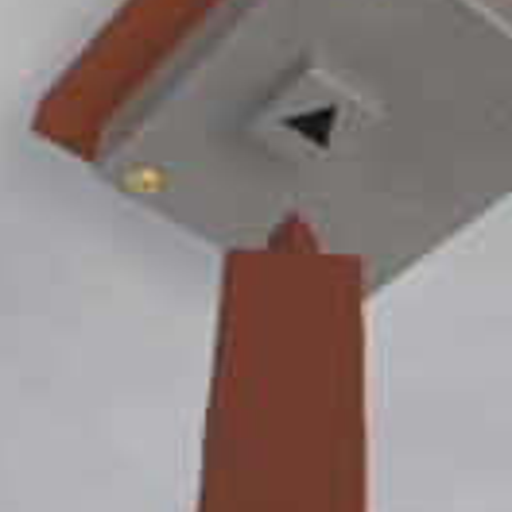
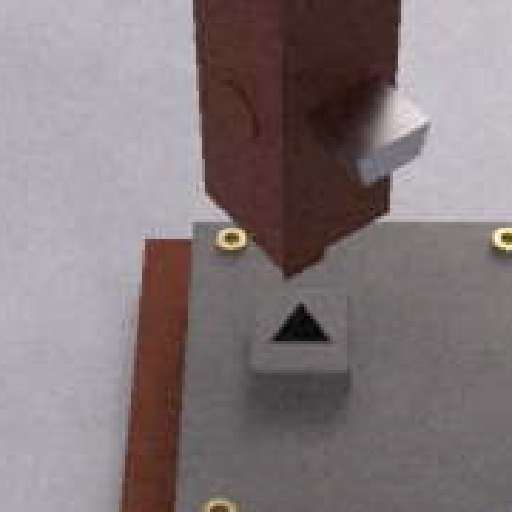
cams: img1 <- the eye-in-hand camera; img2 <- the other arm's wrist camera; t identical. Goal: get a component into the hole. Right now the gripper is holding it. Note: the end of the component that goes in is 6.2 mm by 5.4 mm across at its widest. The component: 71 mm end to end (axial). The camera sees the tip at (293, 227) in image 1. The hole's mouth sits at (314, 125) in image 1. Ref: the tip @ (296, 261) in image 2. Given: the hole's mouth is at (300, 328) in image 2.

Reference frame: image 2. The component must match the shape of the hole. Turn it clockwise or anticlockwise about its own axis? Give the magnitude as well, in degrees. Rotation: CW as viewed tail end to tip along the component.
37° clockwise

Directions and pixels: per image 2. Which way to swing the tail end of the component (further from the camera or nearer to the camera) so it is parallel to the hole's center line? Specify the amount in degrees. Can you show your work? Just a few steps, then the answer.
If it were straight, the component would be seen about 44° from end-on
It's seen about 41° from end-on
Its tail end leans 44 - 41 = 3° nearer to the camera, so its tip points further from the camera
So: 3° further

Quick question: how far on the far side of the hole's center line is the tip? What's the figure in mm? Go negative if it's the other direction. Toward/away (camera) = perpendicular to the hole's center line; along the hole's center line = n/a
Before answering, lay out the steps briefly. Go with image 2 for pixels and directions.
Image 2: tip at (296, 261), hole at (300, 328)
Image 1: tip at (293, 227), hole at (314, 125)
Let g be the gap along the axis, d the offset away from image 2's camera, and s the offset to the right in image 2
s ≈ -0.5 mm
In image 2 it looks 8.0 mm out along the axis: 0.66 g + 0.75 d = 8.0
In image 1 it looks 12.3 mm out along the axis: 0.65 g - 0.58 d + 0.5 s = 12.3
Solving: g = 16.1 mm, d = -3.5 mm
So: -3.5
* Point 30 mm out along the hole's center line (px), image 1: (317, 302)
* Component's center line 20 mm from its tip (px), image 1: (287, 366)
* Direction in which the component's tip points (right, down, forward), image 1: [0.05, -0.68, 0.73]
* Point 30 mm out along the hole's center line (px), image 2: (300, 155)
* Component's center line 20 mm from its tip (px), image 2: (296, 143)
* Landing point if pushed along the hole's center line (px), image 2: (296, 350)
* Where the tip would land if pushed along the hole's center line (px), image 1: (293, 139)

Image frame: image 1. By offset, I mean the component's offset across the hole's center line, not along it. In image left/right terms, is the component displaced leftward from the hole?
Yes

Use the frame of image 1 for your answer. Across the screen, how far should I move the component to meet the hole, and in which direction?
2.7 mm to the right
